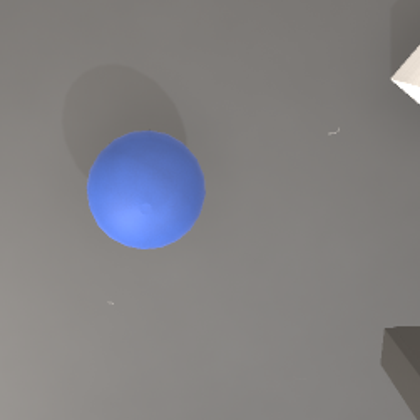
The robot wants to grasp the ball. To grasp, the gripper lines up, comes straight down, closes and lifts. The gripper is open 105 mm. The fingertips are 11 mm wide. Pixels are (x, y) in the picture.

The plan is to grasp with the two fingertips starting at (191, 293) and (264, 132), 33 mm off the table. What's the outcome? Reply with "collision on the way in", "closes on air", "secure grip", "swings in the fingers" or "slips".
closes on air
